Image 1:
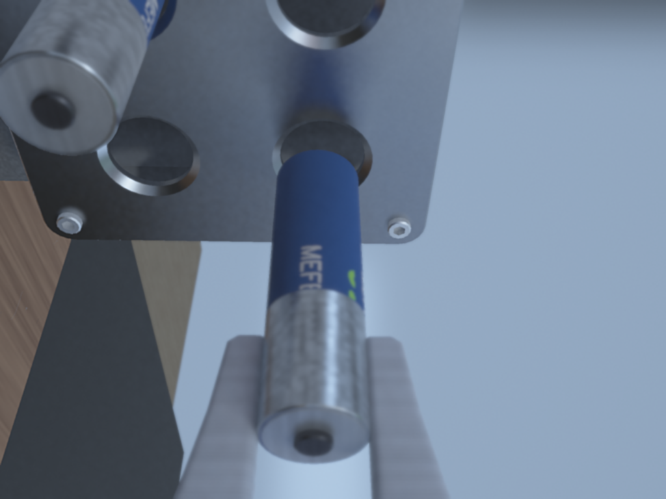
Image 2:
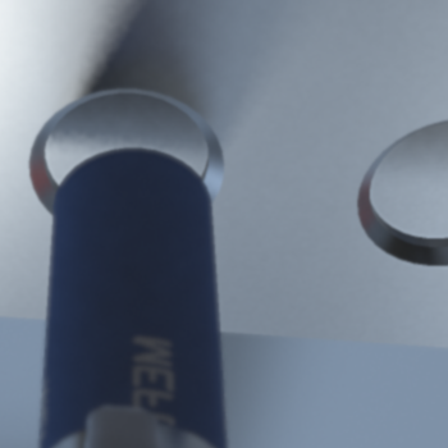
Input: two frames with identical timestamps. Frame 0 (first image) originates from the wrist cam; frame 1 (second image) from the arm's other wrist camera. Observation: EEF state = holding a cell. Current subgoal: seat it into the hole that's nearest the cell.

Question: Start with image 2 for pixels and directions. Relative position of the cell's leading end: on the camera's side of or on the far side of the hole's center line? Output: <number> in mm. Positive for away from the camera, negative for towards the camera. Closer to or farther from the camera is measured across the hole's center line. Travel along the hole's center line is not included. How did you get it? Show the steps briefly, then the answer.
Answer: Image 2: leading end at (132, 208), hole at (126, 169)
Image 1: leading end at (317, 181), hole at (322, 160)
Let g be the gap along the axis, d the offset away from image 2's camera, and s the offset to the right in image 2
s ≈ 0.6 mm
In image 2 it looks 3.4 mm out along the axis: 0.62 g + 0.78 d = 3.4
In image 1 it looks -0.8 mm across the axis (right is positive): 1.0 d - 0.09 s = -0.8
Solving: g = 6.4 mm, d = -0.7 mm
=> -0.7
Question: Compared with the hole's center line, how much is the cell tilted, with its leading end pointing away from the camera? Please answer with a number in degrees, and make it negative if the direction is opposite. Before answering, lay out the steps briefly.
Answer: Leading end at (132, 208)
20 mm back along its center line: (133, 370)
If it were straight, that would be at (133, 370)
The difference has a component of 0.0 px away from the camera
At about 8.56 px/mm, that's 0.0 / 8.56 = 0.0 mm
Its tail end leans asin(0.0 / 20) = 0° that way
=> 0
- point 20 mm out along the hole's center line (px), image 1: (321, 236)
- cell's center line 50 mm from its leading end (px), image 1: (313, 438)
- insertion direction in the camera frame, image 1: [-0.01, -0.71, 0.71]
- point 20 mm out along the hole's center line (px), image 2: (126, 319)
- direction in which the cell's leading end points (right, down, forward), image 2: [-0.01, -0.71, 0.71]
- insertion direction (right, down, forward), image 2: [-0.01, -0.71, 0.71]
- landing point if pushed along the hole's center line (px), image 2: (132, 163)
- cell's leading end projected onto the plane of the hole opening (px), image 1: (317, 158)
